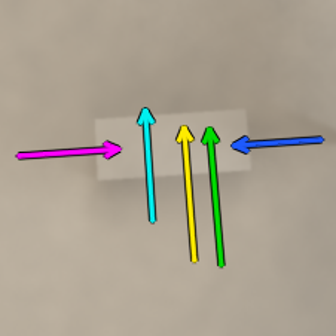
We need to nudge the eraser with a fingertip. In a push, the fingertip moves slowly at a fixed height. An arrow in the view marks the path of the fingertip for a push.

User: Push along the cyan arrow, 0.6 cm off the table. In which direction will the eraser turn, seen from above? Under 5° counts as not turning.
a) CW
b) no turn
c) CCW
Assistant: a
